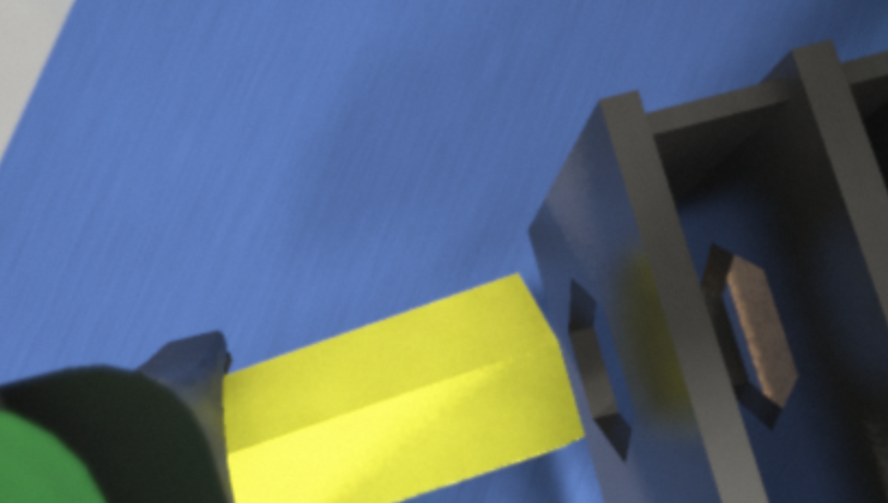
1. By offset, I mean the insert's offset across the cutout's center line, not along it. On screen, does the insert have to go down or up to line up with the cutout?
Down

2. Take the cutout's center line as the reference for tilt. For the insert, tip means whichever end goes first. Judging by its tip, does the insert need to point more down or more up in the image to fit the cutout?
down
